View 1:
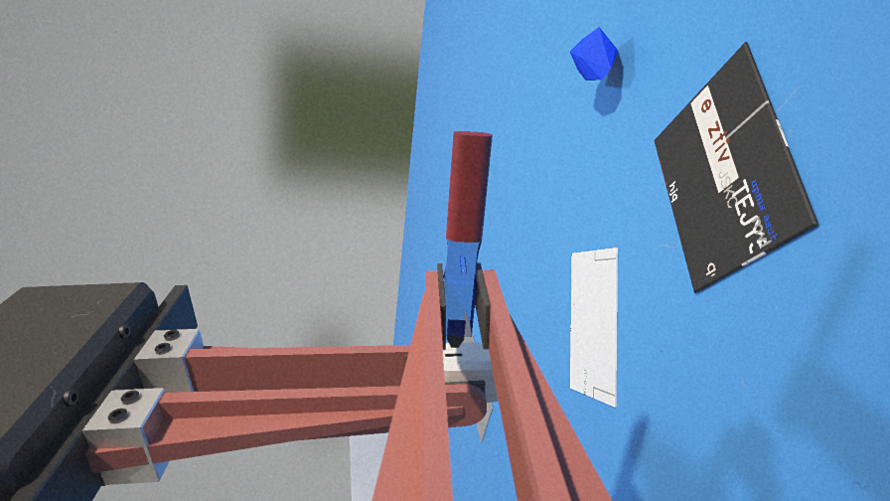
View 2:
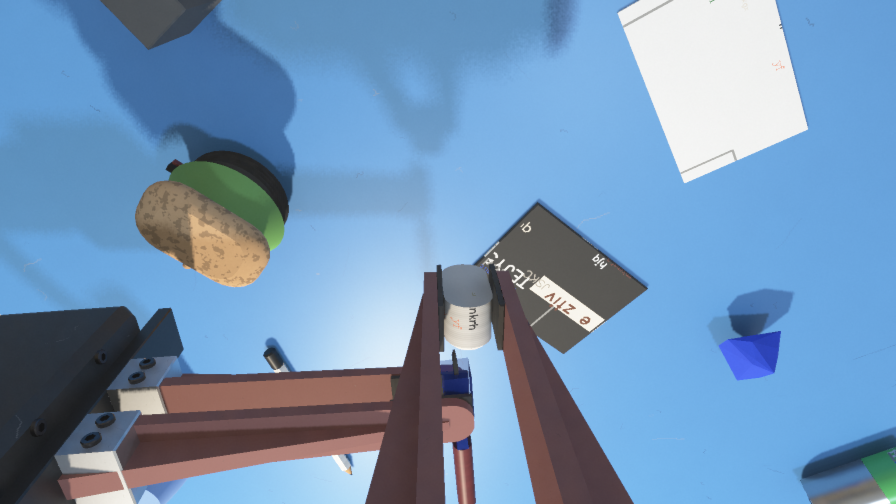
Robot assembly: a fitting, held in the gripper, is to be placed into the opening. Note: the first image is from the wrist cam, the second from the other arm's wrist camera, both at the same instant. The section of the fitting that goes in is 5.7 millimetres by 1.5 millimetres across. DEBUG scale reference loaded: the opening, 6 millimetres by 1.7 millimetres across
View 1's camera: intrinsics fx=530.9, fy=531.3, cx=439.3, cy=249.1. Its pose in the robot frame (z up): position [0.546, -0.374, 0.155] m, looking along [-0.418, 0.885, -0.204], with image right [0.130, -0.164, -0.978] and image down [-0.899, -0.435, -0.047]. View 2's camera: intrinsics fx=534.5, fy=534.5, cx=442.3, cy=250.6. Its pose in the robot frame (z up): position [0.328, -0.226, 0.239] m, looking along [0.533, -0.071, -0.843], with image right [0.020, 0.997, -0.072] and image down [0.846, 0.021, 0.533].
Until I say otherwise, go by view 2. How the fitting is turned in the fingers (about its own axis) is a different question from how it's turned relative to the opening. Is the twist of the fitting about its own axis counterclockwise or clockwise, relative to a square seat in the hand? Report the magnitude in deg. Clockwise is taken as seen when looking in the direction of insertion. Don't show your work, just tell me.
Clockwise, 1°

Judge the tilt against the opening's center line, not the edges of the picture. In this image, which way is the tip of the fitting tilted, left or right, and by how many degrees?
Left, 4 degrees

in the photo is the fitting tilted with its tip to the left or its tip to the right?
left

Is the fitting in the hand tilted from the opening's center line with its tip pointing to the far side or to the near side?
Near side

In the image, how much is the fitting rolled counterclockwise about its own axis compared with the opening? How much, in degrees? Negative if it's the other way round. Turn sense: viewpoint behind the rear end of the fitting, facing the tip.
-2

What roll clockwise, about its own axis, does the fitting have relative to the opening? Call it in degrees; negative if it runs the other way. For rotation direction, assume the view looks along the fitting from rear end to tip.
2

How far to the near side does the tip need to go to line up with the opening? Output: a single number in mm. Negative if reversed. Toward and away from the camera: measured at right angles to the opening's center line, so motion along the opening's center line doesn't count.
-0.1

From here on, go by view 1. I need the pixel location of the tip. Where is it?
[454, 347]

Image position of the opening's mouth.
[453, 355]

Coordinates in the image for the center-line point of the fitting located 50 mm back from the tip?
[467, 201]

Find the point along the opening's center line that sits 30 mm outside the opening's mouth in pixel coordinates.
[454, 277]

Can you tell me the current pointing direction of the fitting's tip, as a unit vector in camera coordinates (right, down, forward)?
[-0.06, 0.93, 0.37]

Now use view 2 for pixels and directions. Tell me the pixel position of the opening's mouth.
[462, 338]

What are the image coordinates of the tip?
[454, 351]

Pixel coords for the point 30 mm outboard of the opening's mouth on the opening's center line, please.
[461, 413]

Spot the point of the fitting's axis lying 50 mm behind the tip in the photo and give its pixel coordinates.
[463, 460]

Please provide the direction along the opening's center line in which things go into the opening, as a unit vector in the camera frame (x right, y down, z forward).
[-0.01, -0.91, -0.41]

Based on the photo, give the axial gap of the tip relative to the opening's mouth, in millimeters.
5.0 mm

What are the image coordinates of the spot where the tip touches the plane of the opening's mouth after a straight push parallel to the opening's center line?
[454, 338]

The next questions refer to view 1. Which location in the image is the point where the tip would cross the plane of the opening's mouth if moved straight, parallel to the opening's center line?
[454, 359]

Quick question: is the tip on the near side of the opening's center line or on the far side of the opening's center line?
Near side

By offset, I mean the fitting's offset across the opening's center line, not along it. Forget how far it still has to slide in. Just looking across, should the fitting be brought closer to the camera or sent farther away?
farther away
